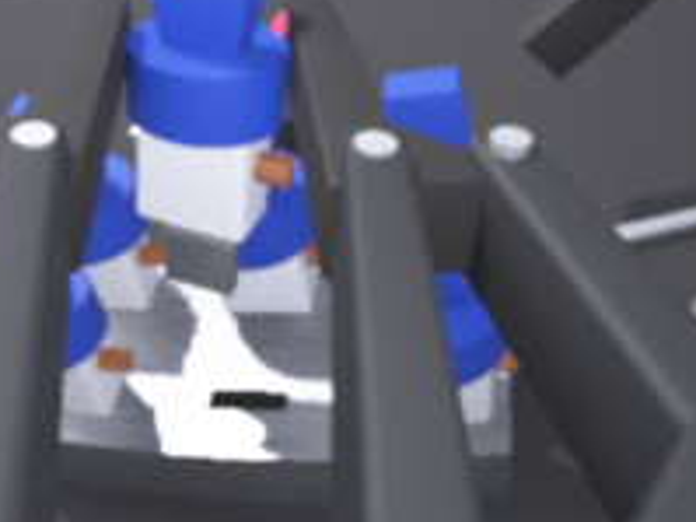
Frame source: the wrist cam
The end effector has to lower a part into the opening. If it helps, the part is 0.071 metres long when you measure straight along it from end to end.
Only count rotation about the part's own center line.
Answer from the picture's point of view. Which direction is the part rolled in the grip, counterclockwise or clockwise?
Clockwise
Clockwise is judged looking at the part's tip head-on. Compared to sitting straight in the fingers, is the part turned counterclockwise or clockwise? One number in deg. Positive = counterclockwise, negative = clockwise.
24
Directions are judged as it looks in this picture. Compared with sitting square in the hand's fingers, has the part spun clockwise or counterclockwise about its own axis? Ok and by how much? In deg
24° clockwise
